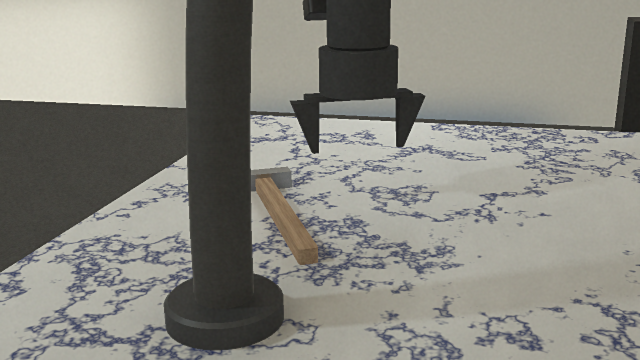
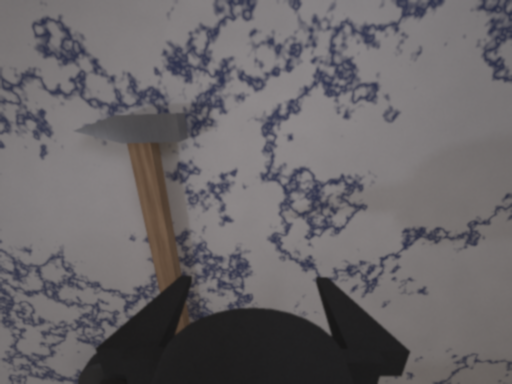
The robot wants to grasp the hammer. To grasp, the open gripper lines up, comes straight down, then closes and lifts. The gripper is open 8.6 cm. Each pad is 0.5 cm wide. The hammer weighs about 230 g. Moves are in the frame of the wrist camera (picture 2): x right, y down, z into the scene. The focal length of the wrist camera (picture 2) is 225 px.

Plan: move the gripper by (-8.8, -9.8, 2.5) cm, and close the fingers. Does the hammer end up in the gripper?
Yes
